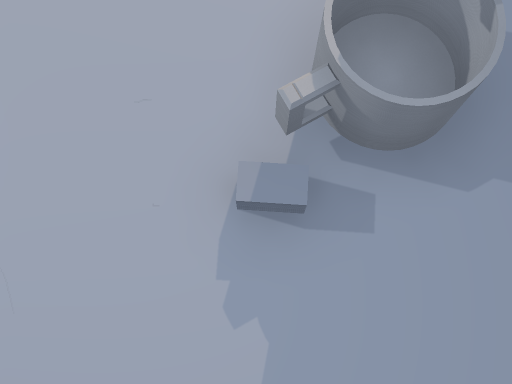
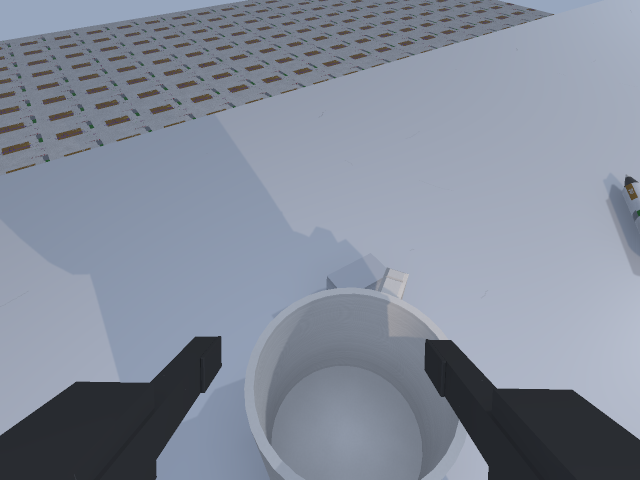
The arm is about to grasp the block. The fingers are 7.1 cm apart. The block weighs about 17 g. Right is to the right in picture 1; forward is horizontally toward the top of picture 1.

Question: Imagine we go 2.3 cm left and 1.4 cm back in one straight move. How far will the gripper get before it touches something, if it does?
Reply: All the way
